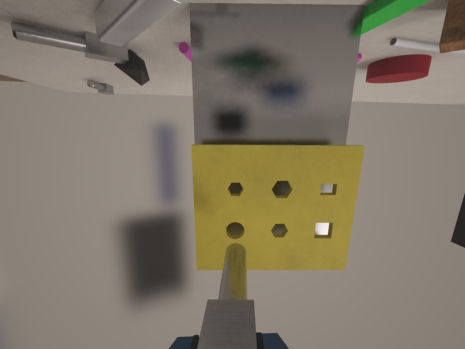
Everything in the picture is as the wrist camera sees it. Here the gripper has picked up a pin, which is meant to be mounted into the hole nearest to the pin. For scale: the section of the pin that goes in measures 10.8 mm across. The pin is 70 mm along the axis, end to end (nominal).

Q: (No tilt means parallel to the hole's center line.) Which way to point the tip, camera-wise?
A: Toward the camera.
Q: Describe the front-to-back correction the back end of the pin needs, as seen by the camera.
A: Leaning away from the camera
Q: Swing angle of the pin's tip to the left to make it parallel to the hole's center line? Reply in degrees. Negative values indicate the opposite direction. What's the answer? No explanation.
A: +3
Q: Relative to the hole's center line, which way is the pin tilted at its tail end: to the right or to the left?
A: Left
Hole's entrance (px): (235, 230)
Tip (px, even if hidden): (235, 251)
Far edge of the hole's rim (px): (235, 239)
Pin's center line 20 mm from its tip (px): (234, 277)
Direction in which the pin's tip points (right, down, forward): [0.05, -0.20, 0.98]
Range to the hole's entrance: 13.3 cm
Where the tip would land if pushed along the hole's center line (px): (235, 230)
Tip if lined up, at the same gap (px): (236, 251)
